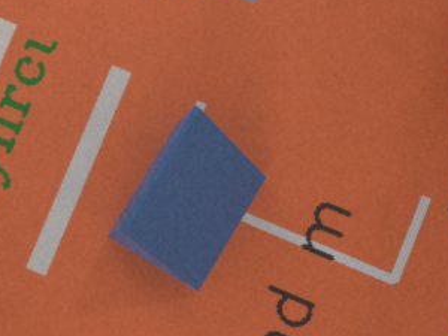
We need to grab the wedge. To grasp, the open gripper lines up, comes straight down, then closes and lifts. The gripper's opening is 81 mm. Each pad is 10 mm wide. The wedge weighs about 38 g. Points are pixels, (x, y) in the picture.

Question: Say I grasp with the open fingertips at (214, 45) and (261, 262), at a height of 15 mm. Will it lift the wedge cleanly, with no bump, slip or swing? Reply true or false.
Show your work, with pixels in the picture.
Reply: Way in: clear.
The fingers overlap it by 9 mm from their tips.
They meet a corner or a slope.
That's too steep for friction to hold.
Answer: false
